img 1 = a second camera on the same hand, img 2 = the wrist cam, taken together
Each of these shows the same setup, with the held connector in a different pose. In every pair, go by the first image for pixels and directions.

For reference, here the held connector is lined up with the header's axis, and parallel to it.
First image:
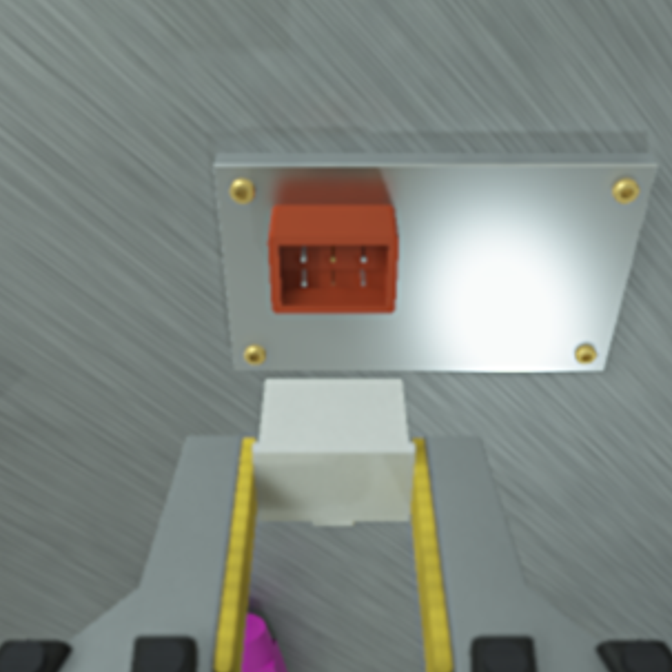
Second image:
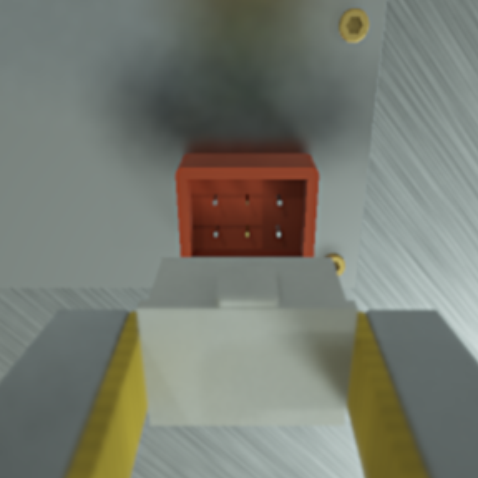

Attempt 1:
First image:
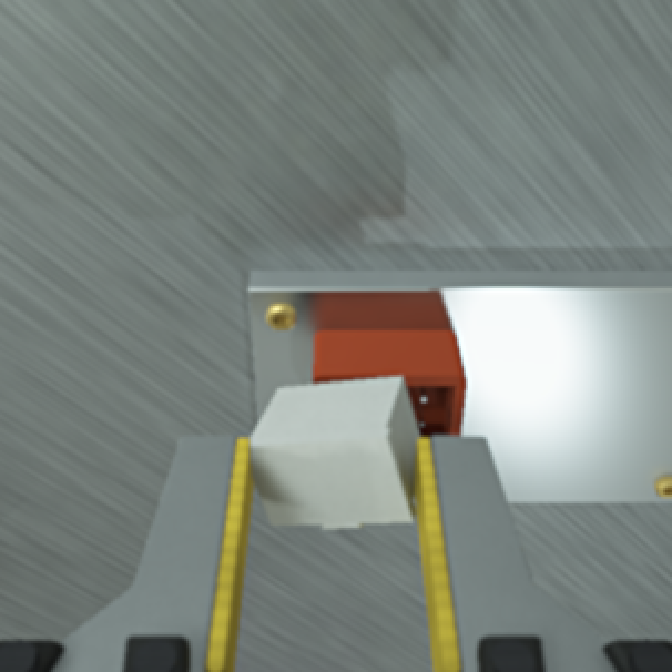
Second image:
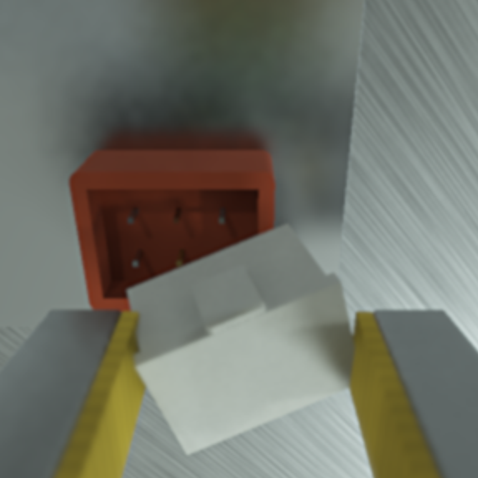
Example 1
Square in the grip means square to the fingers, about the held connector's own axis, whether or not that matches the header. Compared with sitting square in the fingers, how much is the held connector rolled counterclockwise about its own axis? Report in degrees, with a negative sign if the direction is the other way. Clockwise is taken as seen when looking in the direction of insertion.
17

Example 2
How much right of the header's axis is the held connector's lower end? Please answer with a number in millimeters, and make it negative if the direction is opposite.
-6
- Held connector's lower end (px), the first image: (351, 418)

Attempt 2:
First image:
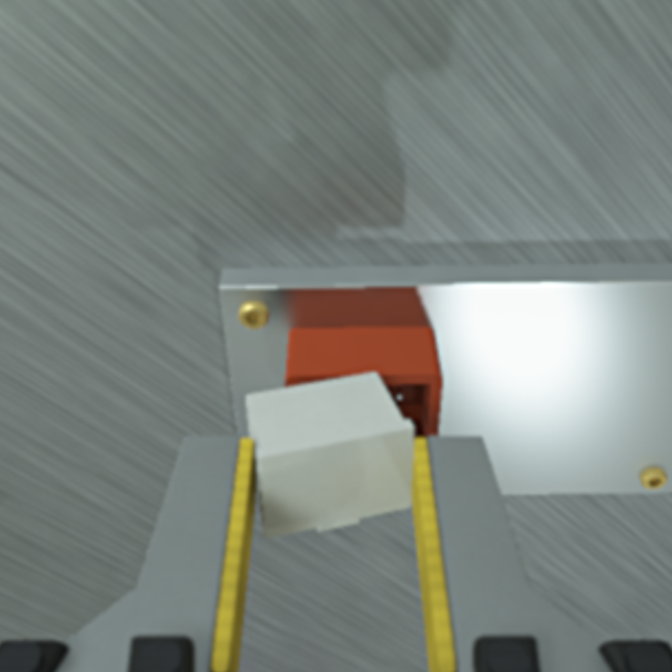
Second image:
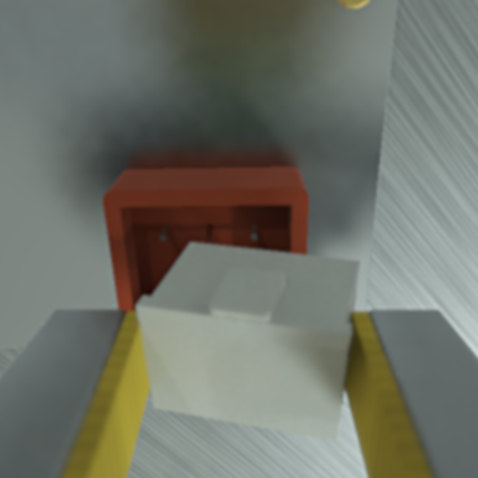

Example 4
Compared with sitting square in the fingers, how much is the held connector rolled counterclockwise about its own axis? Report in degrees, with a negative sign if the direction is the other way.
1

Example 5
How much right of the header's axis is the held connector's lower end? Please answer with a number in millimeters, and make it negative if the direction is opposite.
-8
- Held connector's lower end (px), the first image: (313, 419)

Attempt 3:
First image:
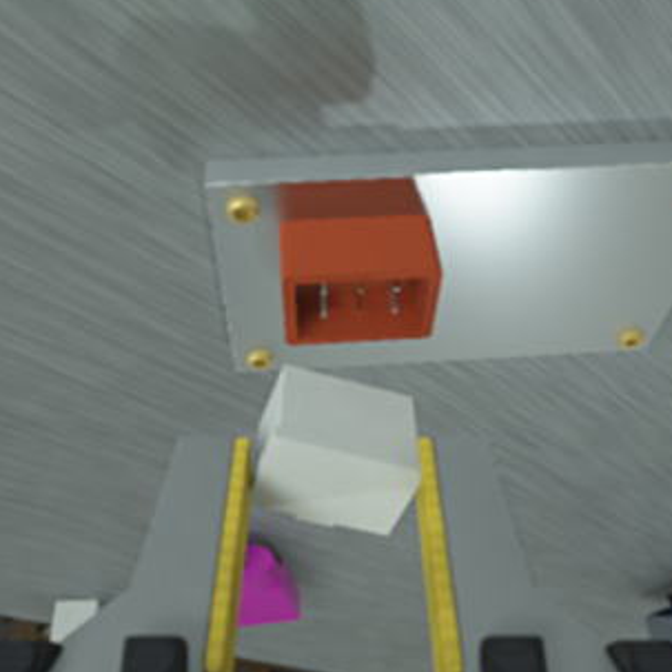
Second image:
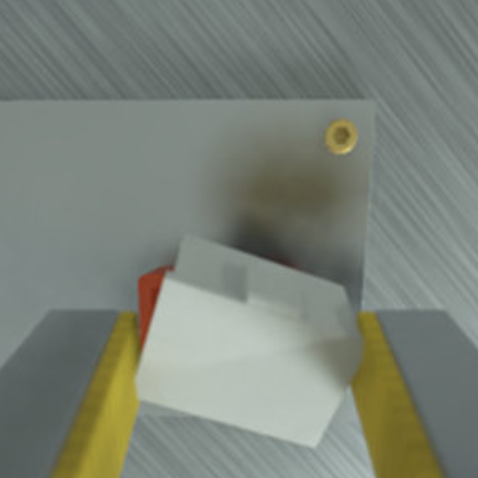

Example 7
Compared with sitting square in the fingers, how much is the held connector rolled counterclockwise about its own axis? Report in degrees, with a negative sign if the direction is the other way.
-19

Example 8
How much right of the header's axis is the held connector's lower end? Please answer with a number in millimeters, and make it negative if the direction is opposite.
-6
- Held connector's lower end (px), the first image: (333, 411)
